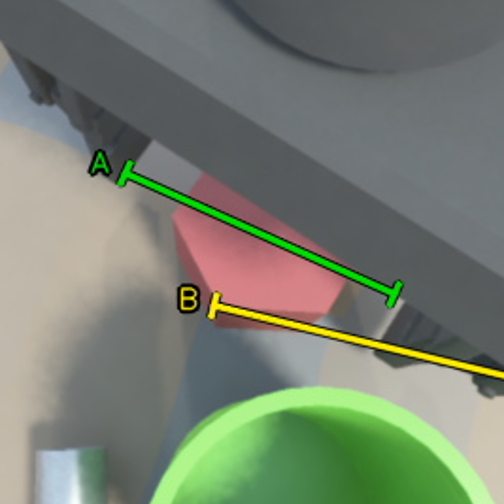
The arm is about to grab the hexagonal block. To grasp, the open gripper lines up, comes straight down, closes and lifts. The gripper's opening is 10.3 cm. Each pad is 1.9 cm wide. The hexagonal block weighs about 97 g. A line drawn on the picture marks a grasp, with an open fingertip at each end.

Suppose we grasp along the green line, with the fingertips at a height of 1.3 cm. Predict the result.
It's held firmly, and lifts cleanly.
